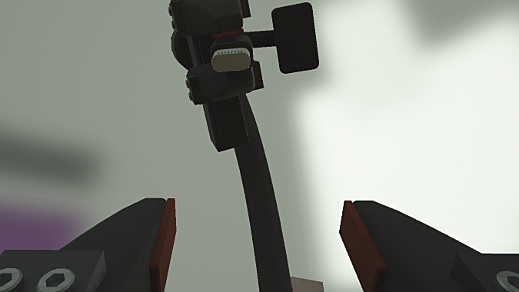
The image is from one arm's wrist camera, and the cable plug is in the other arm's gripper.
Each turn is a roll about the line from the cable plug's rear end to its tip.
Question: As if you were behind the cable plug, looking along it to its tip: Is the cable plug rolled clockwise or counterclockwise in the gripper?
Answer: Counterclockwise
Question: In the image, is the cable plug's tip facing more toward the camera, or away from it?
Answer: Toward
